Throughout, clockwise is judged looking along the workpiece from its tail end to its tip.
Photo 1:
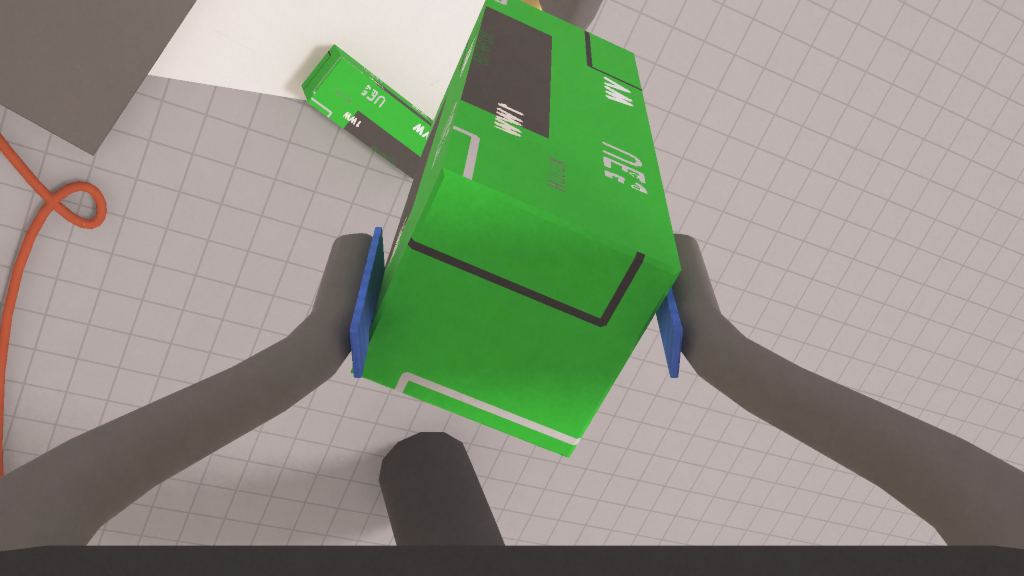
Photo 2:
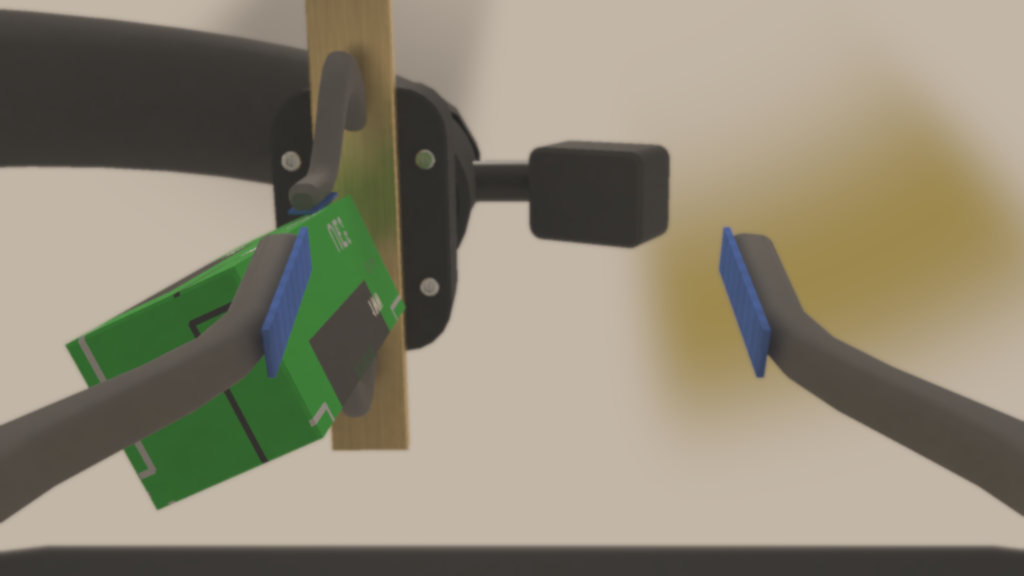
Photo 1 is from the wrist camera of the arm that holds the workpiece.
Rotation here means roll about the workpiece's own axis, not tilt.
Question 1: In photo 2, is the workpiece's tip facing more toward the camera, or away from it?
toward
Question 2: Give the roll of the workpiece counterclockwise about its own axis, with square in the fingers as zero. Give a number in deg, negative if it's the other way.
-24
